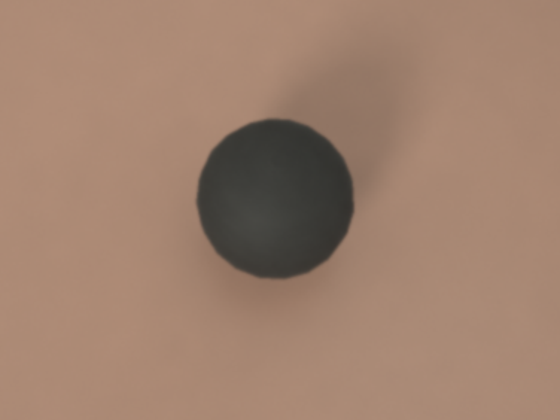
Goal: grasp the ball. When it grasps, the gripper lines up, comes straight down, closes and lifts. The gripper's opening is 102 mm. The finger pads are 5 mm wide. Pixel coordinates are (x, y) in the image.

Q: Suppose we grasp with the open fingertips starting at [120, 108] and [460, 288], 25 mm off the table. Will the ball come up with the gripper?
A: Yes
